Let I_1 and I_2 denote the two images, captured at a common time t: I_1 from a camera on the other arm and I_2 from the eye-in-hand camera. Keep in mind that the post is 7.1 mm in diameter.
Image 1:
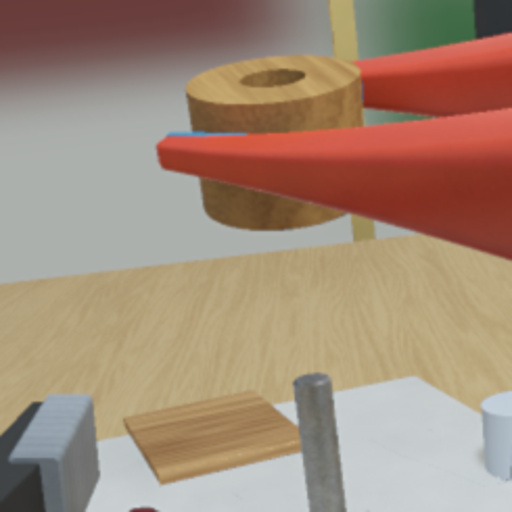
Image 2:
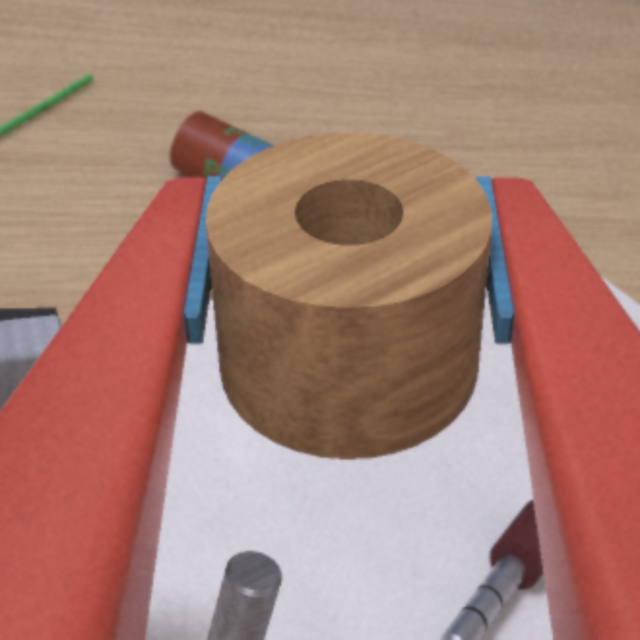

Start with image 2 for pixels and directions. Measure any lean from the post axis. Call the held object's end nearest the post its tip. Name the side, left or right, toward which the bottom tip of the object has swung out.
right
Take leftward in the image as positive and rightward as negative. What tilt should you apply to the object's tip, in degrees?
12.1°
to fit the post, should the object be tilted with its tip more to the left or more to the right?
left
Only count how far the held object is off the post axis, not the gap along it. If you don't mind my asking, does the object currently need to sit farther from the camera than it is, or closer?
closer
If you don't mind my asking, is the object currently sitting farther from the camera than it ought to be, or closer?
farther
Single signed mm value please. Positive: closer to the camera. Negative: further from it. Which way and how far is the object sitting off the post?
-3
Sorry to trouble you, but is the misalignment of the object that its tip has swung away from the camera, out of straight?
Yes
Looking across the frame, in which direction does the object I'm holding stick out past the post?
To the right.
